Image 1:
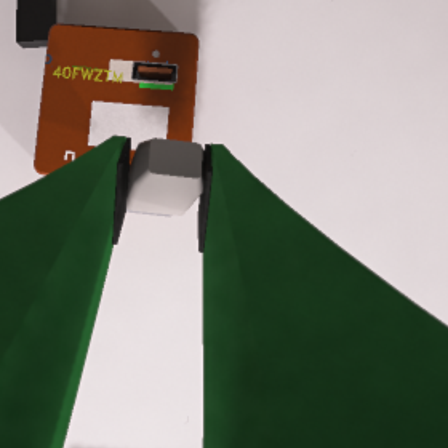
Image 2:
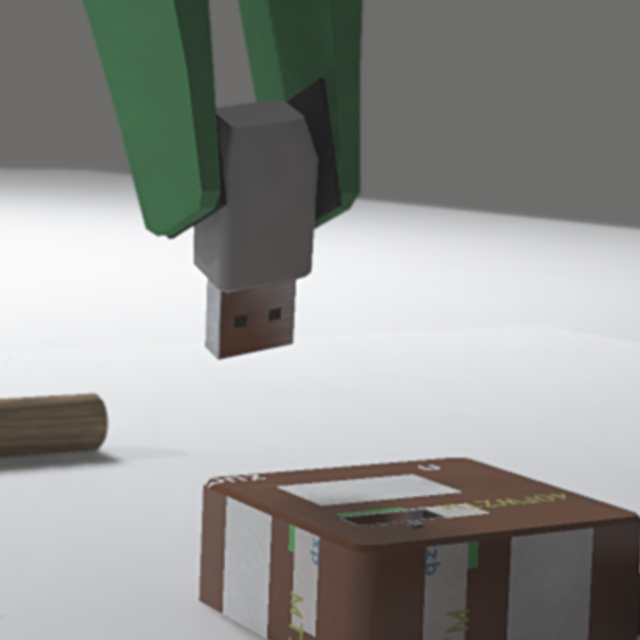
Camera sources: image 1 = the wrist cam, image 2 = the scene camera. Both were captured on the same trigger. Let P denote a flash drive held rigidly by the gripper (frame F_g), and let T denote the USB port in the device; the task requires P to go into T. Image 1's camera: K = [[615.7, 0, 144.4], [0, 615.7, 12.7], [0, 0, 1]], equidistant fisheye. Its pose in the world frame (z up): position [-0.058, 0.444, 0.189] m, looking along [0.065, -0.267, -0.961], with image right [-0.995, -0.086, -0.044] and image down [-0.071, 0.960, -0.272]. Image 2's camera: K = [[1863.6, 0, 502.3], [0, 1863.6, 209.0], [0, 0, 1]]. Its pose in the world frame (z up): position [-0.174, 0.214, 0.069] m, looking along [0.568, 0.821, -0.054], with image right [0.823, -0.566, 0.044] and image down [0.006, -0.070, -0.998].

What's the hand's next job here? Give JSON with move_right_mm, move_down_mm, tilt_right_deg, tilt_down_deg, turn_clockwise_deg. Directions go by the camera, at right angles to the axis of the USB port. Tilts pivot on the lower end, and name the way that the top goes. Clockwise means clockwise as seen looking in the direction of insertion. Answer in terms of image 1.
{"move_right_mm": 1.2, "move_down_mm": -37.3, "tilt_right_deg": -11, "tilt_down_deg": 18, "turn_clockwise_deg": 0}
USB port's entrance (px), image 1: (154, 72)
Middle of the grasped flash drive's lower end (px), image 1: (148, 206)
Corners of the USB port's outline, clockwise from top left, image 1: (133, 62), (177, 65), (175, 82), (132, 79)
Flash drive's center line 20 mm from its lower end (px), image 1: (162, 182)
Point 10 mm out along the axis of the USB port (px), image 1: (153, 65)
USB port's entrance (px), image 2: (392, 517)
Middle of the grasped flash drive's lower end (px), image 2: (249, 346)
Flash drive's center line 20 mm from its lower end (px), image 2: (254, 218)
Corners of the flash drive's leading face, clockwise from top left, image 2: (203, 347), (280, 331), (294, 345), (217, 361)
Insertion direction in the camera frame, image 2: [-0.04, 1.00, 0.05]
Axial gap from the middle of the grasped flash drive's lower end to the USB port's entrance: 17.0 mm
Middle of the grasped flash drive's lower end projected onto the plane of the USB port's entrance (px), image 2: (245, 465)
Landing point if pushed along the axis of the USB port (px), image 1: (150, 204)
